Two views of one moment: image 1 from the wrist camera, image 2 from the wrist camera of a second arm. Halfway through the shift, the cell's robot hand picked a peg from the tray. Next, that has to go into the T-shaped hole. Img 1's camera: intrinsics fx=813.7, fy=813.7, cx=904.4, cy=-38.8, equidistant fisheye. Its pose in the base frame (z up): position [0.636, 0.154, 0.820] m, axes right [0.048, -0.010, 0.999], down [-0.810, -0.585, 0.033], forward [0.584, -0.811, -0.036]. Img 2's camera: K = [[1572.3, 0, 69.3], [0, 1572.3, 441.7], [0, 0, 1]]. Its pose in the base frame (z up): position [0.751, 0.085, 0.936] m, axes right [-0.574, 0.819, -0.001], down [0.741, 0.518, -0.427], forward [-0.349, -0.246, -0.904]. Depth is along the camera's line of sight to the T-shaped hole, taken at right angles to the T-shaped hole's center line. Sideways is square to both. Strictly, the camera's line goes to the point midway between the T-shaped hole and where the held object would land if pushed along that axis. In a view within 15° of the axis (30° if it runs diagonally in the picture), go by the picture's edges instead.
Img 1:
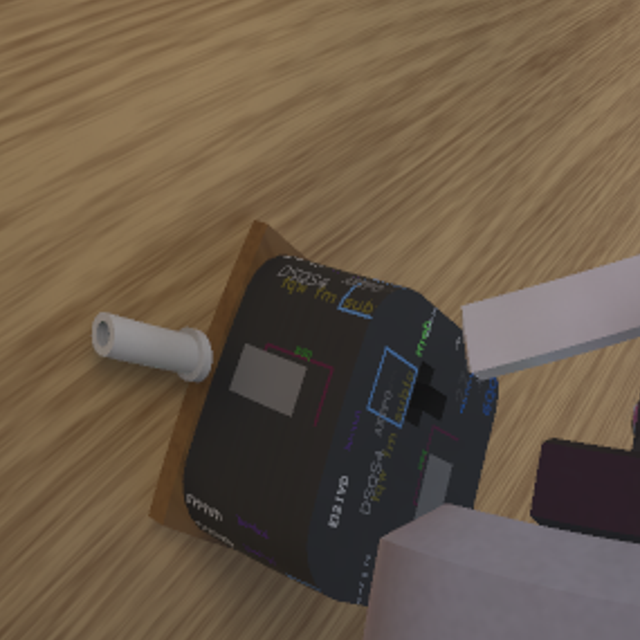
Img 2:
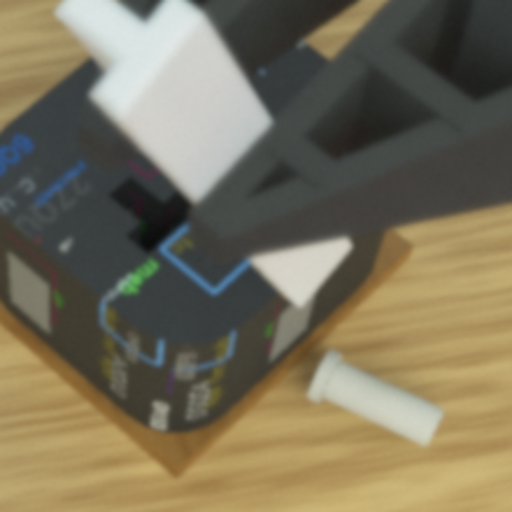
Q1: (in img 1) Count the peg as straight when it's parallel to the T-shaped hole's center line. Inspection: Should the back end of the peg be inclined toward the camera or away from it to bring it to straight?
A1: The back end should be inclined 5.1° toward the camera.
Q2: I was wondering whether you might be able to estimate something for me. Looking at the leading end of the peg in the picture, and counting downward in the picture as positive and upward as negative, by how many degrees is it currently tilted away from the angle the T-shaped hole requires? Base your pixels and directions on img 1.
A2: +25.7°
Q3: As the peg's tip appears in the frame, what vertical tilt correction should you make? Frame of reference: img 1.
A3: Tip tilted up
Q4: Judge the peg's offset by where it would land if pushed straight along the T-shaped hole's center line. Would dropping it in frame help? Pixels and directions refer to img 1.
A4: Yes
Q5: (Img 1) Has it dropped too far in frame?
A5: No
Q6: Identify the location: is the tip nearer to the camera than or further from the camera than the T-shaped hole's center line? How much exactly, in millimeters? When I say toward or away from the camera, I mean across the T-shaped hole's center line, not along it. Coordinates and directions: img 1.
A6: nearer, 28.4 mm
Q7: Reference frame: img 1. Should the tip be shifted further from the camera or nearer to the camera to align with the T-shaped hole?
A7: further
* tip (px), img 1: [477, 352]
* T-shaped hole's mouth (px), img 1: [429, 399]
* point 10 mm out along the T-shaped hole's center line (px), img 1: [474, 412]
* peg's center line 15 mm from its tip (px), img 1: [571, 327]
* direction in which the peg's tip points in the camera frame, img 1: [-0.92, 0.28, -0.28]
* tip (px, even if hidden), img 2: [297, 254]
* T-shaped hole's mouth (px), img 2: [146, 208]
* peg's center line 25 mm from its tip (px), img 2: [260, 210]
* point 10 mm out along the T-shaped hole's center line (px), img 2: [149, 170]
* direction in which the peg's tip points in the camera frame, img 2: [0.31, 0.10, 0.95]
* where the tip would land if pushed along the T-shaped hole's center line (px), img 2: [275, 345]
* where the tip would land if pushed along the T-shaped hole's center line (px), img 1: [348, 317]
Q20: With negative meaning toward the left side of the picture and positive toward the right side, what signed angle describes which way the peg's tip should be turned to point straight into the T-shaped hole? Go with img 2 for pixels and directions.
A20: -14.4°
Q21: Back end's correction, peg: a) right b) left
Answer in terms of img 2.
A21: a
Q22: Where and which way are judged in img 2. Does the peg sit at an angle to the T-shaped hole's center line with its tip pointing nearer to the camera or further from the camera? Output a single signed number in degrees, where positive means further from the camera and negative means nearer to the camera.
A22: +22.1
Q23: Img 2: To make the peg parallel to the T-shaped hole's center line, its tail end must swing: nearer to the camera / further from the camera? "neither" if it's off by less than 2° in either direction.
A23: further
